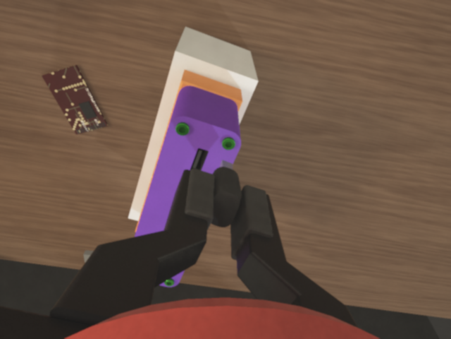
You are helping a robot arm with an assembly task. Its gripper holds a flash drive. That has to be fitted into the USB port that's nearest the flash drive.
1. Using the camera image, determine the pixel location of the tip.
(222, 174)

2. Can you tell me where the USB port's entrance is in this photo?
(199, 160)

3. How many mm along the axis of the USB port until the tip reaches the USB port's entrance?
11.2 mm

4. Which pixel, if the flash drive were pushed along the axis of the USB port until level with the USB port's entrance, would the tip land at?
(222, 160)

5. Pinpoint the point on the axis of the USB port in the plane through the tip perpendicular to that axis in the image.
(197, 175)

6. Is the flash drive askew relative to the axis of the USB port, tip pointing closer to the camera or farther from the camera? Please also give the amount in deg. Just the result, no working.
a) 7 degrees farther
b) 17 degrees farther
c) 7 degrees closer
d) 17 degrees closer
b

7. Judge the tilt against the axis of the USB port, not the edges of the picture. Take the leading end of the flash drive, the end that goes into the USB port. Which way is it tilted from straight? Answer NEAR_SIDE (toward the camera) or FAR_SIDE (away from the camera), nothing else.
FAR_SIDE

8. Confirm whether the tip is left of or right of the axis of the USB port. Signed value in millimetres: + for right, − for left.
+10.0

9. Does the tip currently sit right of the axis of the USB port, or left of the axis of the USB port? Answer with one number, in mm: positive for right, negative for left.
+10.0

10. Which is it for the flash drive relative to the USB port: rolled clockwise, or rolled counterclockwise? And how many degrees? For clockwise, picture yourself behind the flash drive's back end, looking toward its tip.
1 degree clockwise

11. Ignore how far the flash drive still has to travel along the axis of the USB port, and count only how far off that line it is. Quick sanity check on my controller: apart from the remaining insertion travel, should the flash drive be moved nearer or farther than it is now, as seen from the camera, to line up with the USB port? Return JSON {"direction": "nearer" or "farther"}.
{"direction": "farther"}

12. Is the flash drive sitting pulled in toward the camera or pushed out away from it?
Pulled in toward the camera, 1.0 mm.
